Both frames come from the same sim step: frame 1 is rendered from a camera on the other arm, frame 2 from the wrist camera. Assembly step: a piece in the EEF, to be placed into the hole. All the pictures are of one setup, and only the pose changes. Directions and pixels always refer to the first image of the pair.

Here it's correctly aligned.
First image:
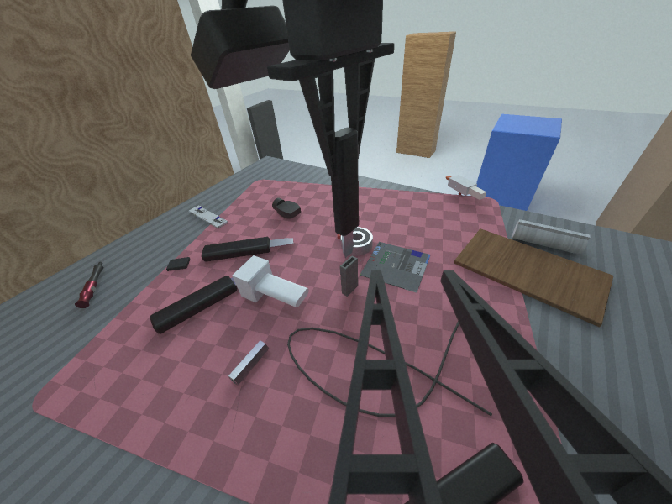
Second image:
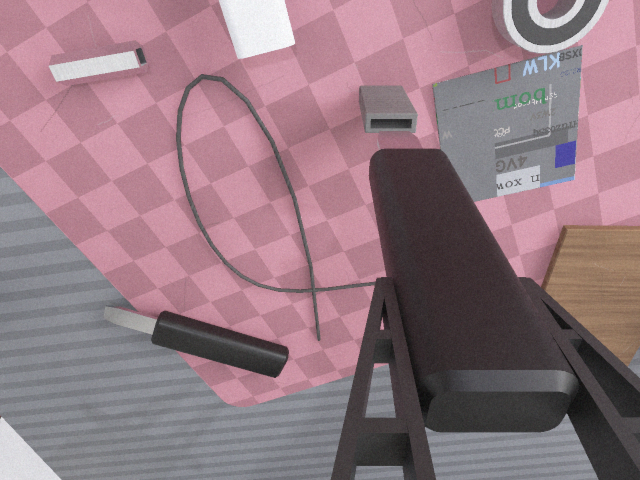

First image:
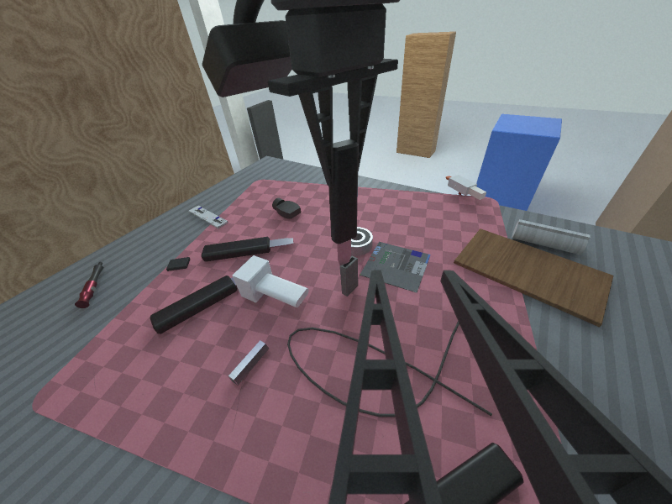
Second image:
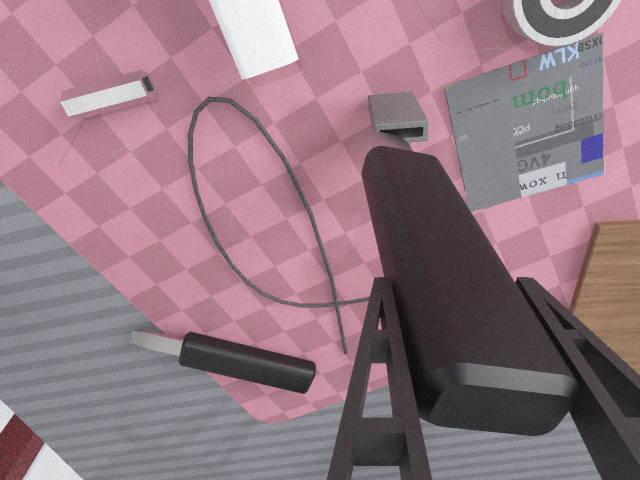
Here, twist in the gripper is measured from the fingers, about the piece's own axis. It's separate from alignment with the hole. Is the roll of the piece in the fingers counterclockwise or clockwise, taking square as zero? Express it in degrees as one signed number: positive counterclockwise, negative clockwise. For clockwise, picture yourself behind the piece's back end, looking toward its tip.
-12
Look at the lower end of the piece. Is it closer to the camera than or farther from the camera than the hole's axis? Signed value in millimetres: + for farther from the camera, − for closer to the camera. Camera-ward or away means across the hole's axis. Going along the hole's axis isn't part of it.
-4.1
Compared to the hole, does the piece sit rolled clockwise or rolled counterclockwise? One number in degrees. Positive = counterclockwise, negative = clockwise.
-17
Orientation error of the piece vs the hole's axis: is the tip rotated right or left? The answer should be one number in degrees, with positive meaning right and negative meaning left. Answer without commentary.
-2

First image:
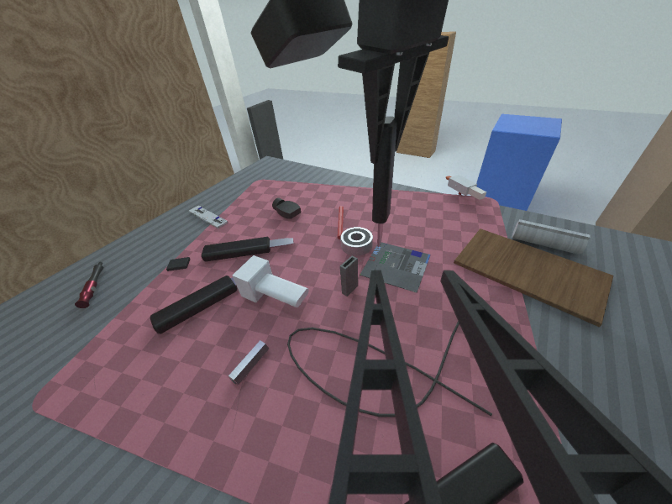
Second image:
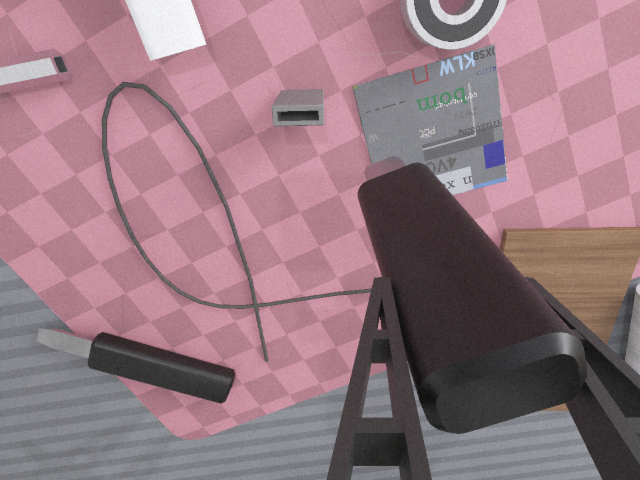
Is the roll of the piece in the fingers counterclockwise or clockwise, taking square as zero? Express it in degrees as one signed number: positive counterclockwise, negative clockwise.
21
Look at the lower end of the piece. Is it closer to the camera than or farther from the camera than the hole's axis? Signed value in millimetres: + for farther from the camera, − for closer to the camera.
15.4
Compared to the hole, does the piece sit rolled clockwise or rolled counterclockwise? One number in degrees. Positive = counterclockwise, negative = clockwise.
20
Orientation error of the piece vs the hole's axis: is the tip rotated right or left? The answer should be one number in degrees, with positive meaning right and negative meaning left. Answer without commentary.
0
